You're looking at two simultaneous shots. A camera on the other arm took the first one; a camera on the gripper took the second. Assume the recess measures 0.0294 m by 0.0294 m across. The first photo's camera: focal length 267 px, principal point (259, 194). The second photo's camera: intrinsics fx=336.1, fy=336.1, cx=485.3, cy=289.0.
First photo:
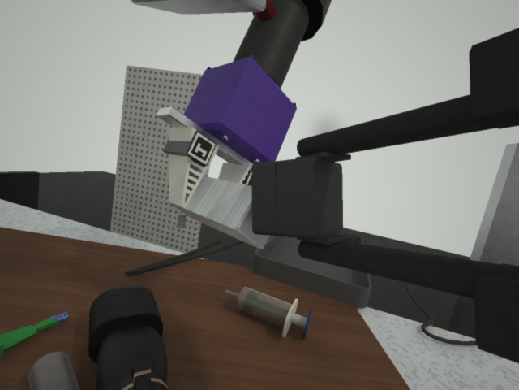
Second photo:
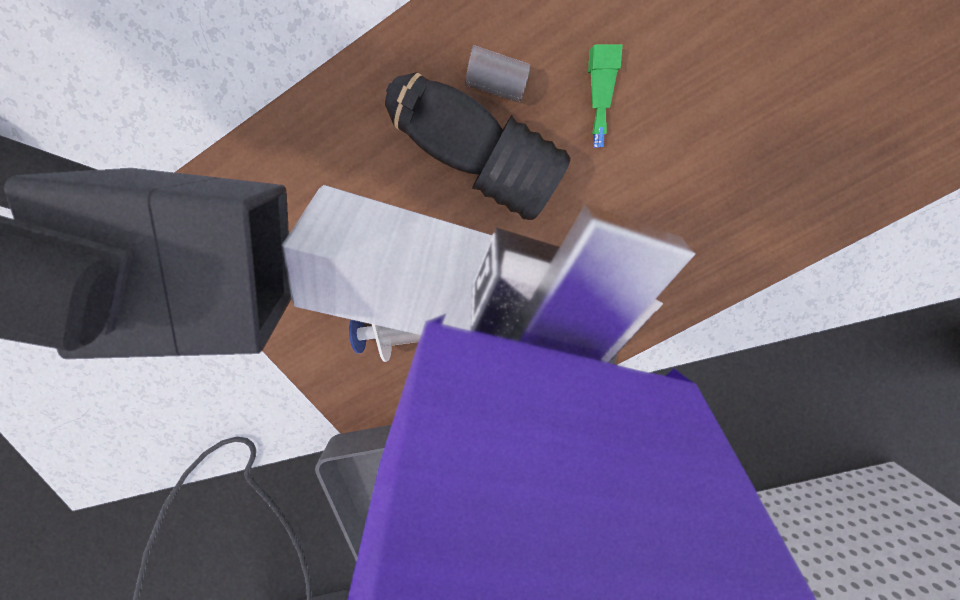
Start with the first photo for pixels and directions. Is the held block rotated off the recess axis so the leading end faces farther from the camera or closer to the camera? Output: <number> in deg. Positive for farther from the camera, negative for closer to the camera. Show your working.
Leading end at (262, 220)
50 mm back along its center line: (212, 203)
If it were straight, that would be at (202, 217)
The difference has a component of 8.5 px farther from the camera
At about 1.08 px/mm, that's 8.5 / 1.08 = 7.9 mm
Its tail end leans asin(7.9 / 50) = 9° that way, so its leading end points closer to the camera
Answer: -9
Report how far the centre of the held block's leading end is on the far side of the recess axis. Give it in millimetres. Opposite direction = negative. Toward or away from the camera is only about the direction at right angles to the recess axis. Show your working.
The first photo: leading end at (262, 220), recess at (271, 198)
The second photo: leading end at (305, 245), recess at (274, 261)
Let g be the gap along the axis, d the offset away from the first photo's camera, and s the offset downward in the first photo
s ≈ 12.3 mm
In the first photo it looks 5.3 mm out along the axis: 0.83 g - 0.55 d + 0.03 s = 5.3
In the second photo it looks -5.2 mm across the axis (down is positive): 0.94 d - 0.35 s = -5.2
Solving: g = 5.3 mm, d = -1.0 mm
Answer: -1.0
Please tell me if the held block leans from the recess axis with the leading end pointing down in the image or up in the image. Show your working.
Leading end at (262, 220)
50 mm back along its center line: (212, 203)
If it were straight, that would be at (202, 217)
The difference has a component of 13.9 px up in the image
At about 1.46 px/mm, that's 13.9 / 1.46 = 9.5 mm
Its tail end leans asin(9.5 / 50) = 11° that way, so its leading end points down in the image
Answer: Down
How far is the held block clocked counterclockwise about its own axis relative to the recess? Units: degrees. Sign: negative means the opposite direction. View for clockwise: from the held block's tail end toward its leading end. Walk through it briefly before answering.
Across its leading end, its midline runs from (251, 239) to (272, 202)
Matched to the recess, that would run from (259, 241) to (264, 198)
So it's rolled about 32° counterclockwise
Answer: +32
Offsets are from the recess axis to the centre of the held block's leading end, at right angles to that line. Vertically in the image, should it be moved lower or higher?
Higher
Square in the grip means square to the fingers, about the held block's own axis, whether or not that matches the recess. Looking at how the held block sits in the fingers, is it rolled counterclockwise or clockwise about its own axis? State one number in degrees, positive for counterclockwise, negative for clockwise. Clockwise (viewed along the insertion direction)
+11
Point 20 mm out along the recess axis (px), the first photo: (243, 198)
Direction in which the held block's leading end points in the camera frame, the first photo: [0.69, 0.17, -0.71]
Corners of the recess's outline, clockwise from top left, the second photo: (251, 214), (284, 197), (289, 292), (262, 338)
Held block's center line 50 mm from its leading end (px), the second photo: (465, 287)
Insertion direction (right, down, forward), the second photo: [-0.95, -0.03, -0.32]
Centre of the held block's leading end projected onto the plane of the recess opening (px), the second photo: (285, 244)
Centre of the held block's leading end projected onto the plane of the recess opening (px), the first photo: (270, 220)
